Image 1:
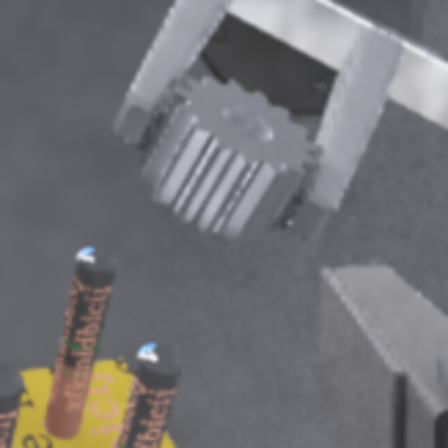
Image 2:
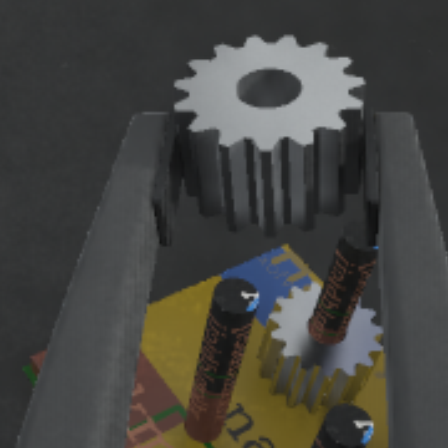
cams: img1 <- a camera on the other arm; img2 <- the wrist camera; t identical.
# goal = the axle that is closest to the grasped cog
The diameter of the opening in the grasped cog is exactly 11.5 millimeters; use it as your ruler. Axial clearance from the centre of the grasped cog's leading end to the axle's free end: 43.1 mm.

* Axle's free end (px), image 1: (161, 359)
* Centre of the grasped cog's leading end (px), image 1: (207, 192)
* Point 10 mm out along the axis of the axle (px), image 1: (170, 325)
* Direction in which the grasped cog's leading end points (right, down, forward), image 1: [-0.38, 0.78, 0.50]
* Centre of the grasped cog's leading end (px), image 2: (272, 173)
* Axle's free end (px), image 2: (236, 295)
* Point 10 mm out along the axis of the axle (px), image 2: (243, 266)
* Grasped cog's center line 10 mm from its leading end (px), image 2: (270, 131)
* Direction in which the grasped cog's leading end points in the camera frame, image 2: [0.00, 0.76, 0.65]
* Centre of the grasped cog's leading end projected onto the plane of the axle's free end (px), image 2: (235, 315)
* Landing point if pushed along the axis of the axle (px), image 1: (167, 345)
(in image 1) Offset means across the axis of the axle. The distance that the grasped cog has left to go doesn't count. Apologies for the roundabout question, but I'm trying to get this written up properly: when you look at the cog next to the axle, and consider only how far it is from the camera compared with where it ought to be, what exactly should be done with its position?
Move it closer to the camera
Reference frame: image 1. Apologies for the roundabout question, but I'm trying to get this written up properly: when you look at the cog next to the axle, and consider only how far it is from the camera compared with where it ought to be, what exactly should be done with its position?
Move it closer to the camera
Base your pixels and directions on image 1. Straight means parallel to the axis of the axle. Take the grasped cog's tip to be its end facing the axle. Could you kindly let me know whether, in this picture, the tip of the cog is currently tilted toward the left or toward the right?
The tip is tilted toward the left.
